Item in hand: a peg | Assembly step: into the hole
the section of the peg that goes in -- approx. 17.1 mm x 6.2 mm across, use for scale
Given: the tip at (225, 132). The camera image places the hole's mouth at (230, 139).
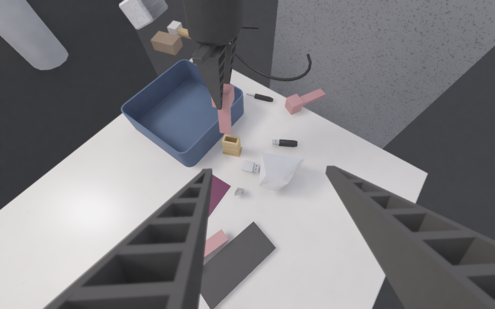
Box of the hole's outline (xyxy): [224, 136, 237, 142]
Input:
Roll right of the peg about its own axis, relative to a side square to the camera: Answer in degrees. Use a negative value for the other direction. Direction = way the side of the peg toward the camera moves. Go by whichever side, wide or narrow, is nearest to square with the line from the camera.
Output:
-19
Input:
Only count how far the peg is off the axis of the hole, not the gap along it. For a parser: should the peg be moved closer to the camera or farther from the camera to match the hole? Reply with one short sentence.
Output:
It should be moved closer to the camera.
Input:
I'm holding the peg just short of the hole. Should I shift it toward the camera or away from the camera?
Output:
I should shift it toward the camera.
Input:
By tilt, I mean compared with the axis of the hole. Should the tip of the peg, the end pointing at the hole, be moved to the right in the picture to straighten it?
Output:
Yes
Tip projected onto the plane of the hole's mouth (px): (226, 136)
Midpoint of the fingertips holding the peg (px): (222, 102)
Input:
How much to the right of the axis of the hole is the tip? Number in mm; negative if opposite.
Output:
-6.0
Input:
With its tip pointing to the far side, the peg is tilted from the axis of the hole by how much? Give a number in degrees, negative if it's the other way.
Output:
-13
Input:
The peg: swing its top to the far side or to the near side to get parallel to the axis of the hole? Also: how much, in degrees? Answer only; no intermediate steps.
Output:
Near side, 13°
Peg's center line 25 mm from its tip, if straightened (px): (223, 122)
